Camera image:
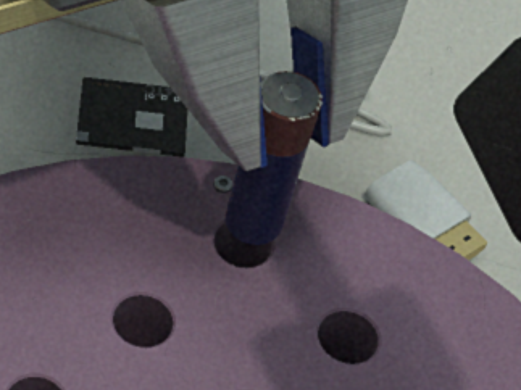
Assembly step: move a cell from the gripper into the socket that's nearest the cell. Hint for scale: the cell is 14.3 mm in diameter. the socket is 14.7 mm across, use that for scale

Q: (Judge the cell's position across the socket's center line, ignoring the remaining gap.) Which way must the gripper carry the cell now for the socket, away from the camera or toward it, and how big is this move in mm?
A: Toward the camera, 0.8 mm.
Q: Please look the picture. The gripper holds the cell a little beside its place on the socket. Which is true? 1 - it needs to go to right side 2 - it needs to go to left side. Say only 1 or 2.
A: 2
